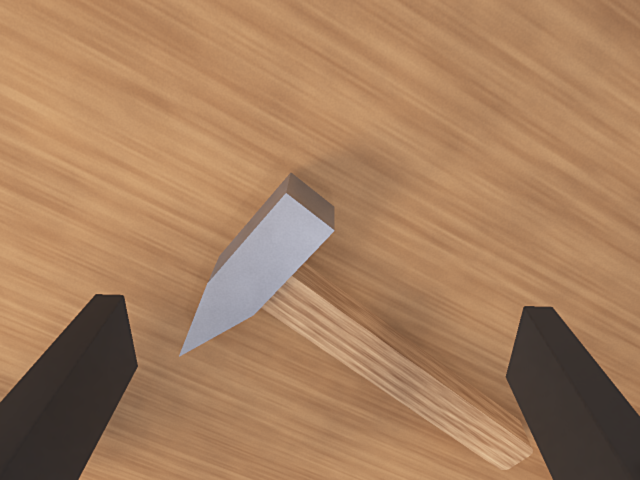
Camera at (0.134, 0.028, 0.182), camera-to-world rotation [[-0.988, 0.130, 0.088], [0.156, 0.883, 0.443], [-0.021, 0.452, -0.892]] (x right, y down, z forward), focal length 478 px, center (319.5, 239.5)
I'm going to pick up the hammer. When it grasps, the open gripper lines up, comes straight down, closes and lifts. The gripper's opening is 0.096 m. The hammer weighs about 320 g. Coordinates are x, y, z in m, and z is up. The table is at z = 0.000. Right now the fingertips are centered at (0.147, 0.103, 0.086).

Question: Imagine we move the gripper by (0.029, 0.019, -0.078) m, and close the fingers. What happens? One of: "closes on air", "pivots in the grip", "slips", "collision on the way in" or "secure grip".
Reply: secure grip

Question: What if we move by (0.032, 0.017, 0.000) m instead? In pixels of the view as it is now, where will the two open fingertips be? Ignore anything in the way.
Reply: (41, 396) and (391, 407)

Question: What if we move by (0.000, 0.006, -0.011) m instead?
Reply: (154, 325) and (499, 334)

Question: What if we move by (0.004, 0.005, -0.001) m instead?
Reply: (123, 348) and (494, 359)

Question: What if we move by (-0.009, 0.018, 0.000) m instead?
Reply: (186, 383) and (547, 394)

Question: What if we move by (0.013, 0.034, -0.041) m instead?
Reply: (170, 340) and (436, 347)

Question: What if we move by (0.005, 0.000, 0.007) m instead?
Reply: (99, 353) and (501, 365)

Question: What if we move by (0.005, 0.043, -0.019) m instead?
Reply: (181, 402) and (473, 411)

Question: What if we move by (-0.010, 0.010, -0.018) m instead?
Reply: (198, 319) and (528, 328)
